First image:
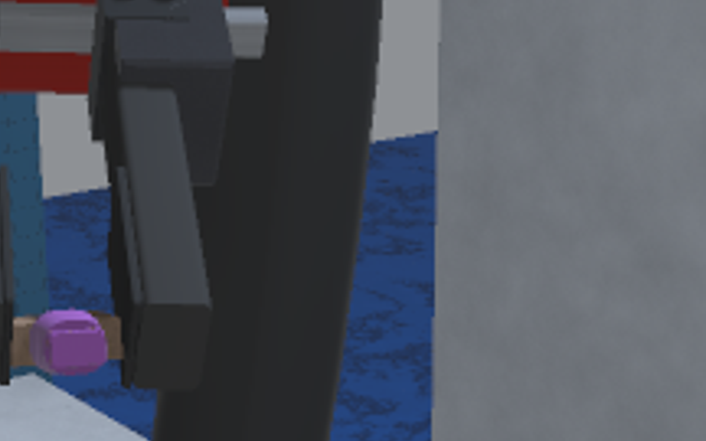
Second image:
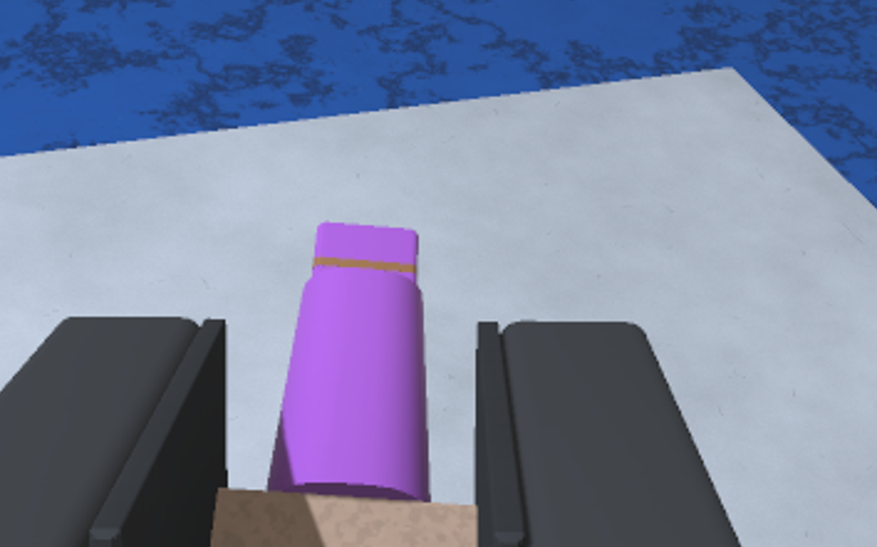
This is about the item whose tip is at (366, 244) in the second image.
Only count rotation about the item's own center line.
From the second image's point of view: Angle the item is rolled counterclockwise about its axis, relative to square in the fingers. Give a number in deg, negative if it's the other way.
-6
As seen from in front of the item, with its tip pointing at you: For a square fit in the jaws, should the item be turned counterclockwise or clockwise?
clockwise
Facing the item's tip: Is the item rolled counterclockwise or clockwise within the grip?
counterclockwise
